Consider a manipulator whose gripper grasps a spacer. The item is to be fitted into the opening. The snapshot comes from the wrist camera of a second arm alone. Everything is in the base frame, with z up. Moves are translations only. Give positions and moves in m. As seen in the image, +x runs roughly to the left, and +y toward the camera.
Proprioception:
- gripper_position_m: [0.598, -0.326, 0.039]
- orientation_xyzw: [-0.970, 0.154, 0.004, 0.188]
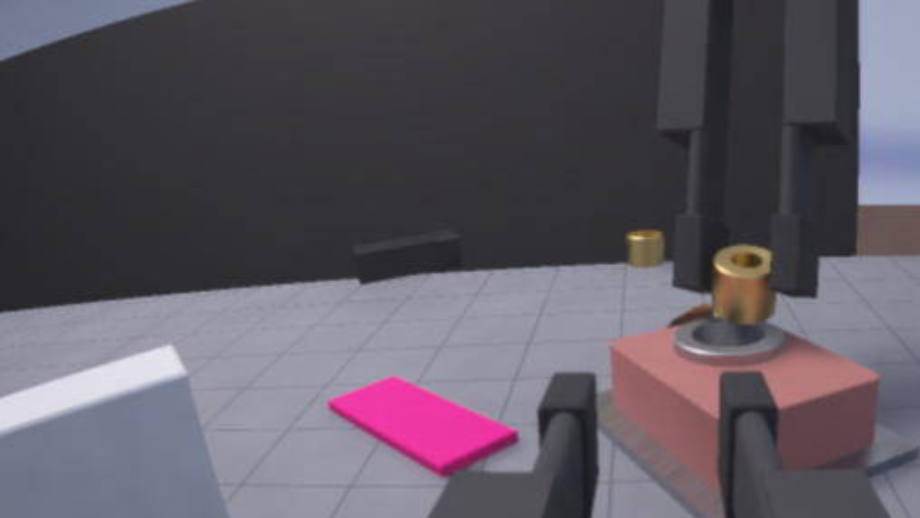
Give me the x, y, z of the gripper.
[0.598, -0.326, 0.039]
